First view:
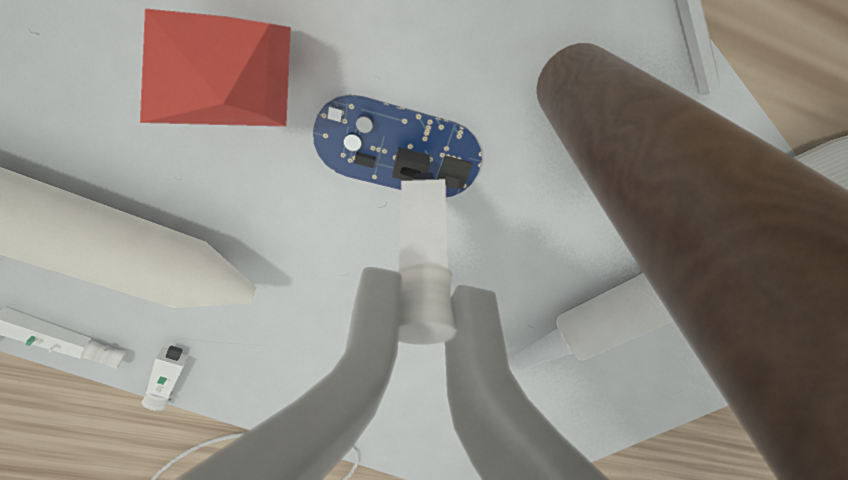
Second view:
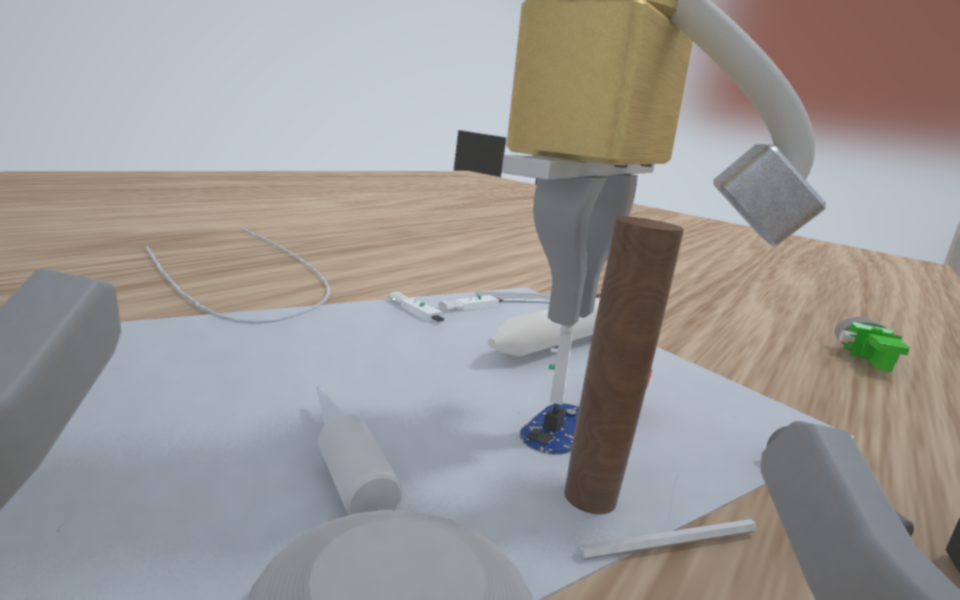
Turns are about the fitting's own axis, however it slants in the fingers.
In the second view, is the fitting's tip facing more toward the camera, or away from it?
Away
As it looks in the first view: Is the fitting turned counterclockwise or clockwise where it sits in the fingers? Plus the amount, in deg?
Counterclockwise, 18.4°
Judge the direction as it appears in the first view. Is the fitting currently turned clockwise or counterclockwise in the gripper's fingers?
Counterclockwise
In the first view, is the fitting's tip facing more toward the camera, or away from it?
Away
